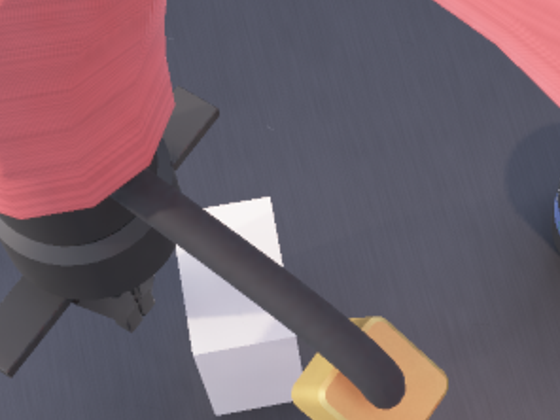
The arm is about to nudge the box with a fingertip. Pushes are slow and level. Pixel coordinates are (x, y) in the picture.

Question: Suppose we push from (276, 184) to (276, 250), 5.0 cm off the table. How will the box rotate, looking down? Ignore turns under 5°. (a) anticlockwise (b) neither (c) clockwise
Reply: c
